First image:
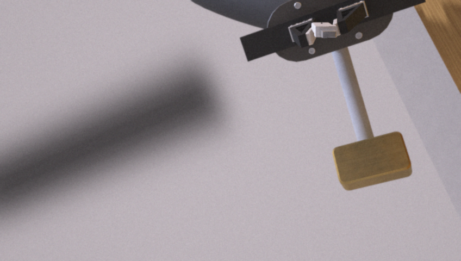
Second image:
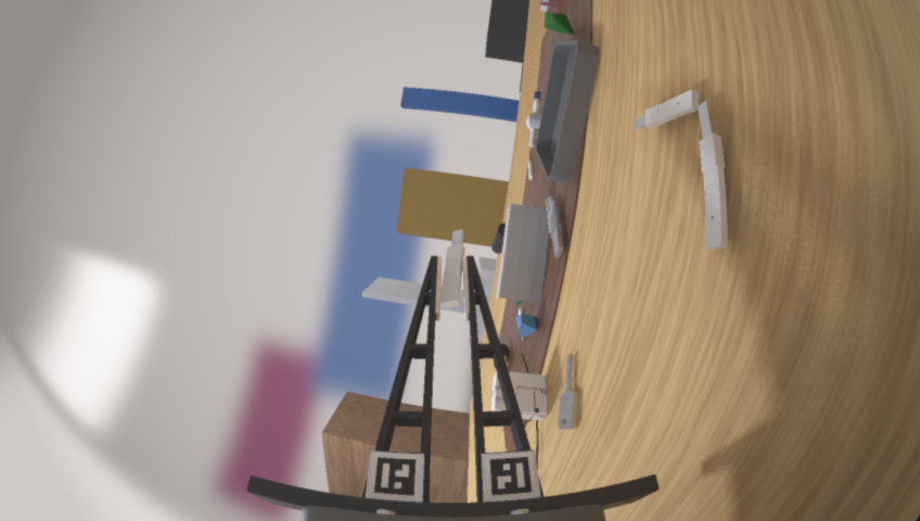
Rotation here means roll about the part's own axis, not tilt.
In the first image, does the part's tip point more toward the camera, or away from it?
toward
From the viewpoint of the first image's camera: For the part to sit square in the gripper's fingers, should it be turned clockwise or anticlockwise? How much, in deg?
anticlockwise, 19 degrees
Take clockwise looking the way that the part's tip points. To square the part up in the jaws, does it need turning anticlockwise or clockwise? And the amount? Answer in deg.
clockwise, 19 degrees
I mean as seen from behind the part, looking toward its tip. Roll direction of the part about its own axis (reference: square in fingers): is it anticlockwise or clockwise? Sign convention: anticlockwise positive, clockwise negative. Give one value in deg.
19
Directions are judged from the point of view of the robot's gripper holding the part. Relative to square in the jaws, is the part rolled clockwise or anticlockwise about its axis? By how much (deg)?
anticlockwise, 19 degrees
